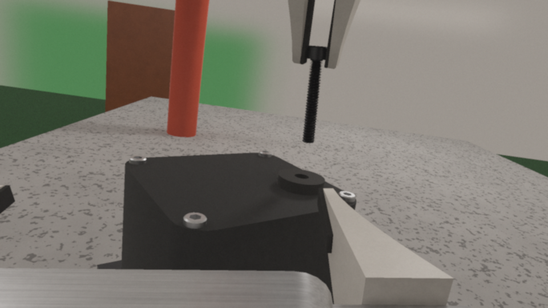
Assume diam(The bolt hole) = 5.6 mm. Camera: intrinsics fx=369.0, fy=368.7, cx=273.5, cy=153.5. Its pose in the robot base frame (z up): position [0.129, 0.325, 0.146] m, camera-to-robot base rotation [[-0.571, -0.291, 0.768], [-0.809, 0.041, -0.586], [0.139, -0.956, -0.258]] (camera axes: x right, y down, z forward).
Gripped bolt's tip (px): (308, 141)
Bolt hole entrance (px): (301, 176)
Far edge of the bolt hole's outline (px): (302, 174)
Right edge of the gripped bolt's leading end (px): (314, 142)
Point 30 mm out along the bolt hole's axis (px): (314, 99)
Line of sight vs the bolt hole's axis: 72.3°
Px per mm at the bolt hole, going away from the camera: 0.8
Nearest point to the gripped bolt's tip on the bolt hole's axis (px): (306, 146)
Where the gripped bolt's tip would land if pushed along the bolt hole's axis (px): (303, 170)
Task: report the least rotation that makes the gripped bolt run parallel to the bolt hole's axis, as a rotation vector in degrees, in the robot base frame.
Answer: [5, 0, 0]
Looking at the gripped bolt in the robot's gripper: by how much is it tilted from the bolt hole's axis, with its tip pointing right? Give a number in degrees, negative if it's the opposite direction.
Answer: 3.5
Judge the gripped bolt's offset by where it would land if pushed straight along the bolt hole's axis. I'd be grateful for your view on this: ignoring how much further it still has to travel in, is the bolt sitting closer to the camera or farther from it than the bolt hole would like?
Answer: farther
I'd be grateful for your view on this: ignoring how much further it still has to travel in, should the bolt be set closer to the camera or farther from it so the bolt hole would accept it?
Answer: closer
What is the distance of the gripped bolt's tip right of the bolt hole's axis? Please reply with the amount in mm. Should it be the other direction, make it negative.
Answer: 0
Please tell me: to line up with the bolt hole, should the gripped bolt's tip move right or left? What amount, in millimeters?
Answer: 0 mm
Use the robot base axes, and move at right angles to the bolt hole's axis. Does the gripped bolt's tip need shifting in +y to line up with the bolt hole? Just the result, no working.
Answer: Yes
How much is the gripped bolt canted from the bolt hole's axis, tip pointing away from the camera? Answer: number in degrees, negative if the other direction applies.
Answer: 3.0
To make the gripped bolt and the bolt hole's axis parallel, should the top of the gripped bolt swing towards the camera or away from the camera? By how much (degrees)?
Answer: 3.0° away
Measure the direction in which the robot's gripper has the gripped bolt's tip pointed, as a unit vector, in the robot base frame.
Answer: [0.00, -0.08, -1.00]
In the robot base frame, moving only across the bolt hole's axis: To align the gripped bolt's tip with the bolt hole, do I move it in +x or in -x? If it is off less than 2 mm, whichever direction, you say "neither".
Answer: -x
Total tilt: 4.6°
